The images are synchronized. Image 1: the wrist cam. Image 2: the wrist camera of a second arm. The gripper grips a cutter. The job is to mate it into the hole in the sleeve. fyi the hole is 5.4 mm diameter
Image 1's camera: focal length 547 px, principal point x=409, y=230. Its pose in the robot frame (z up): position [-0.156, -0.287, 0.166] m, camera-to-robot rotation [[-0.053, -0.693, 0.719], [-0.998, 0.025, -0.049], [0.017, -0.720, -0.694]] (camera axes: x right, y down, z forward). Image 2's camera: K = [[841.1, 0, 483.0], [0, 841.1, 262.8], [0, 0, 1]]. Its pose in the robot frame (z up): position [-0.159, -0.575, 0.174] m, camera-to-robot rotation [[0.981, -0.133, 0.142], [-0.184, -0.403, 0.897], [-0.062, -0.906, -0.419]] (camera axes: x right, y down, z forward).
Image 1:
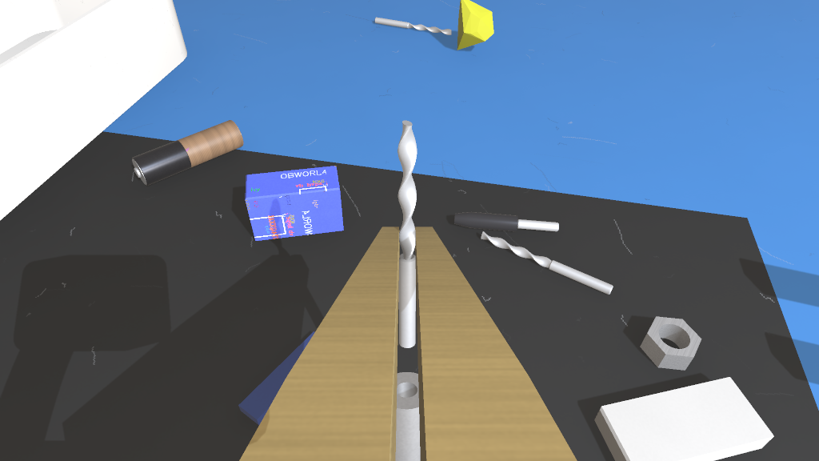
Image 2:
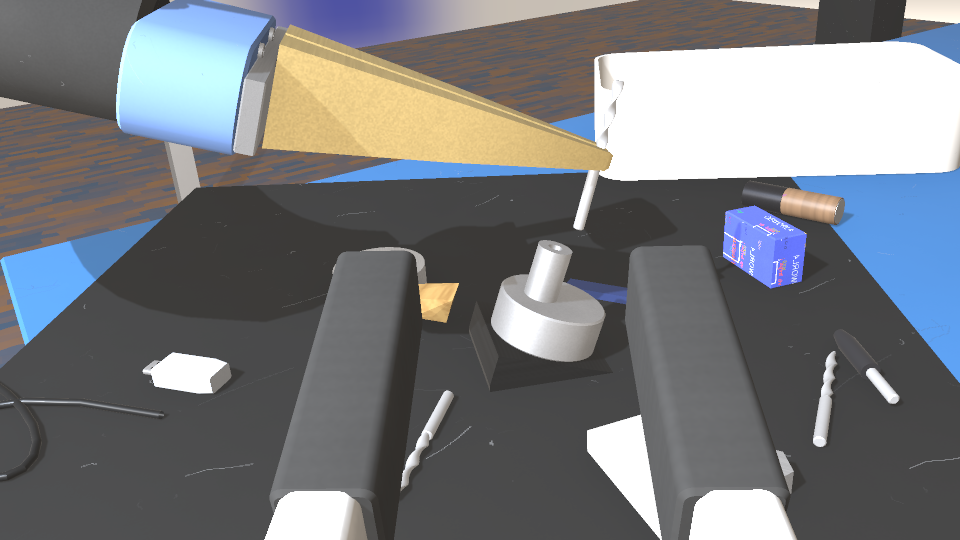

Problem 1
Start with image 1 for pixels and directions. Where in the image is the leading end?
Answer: x=407, y=344
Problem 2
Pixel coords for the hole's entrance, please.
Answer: x=406, y=389
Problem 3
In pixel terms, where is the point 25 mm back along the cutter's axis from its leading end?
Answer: x=407, y=257
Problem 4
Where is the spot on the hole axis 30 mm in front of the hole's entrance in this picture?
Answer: x=406, y=284
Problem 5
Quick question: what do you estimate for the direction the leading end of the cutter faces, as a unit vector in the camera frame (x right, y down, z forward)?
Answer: [0.00, 0.89, 0.47]
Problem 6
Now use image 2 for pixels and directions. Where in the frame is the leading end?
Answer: x=578, y=228
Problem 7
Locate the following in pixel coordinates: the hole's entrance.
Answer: x=555, y=247
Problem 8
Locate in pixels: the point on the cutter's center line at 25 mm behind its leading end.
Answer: x=595, y=165
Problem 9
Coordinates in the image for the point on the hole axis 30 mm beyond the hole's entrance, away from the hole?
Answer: x=578, y=172
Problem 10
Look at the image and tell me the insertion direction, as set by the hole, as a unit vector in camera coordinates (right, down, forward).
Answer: [-0.25, 0.90, 0.35]
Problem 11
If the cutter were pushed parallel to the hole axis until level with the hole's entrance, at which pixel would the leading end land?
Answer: x=571, y=250
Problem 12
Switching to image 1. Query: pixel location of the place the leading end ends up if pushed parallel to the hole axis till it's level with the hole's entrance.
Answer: x=407, y=372
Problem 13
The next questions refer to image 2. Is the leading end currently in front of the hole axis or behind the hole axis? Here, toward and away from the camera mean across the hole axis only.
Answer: behind
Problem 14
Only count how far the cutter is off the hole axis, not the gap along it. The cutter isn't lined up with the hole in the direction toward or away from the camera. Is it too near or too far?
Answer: Too far
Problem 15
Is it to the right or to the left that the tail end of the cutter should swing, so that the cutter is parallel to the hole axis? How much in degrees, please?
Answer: right, 2 degrees
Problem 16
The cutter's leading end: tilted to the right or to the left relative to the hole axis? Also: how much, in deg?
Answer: right, 2 degrees
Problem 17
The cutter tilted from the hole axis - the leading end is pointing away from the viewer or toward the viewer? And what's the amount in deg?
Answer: away, 1 degree
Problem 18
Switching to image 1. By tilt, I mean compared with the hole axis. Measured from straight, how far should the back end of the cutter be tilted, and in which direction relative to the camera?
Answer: 2°, away from the camera
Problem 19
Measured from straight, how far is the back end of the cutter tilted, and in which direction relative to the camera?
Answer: 2°, toward the camera
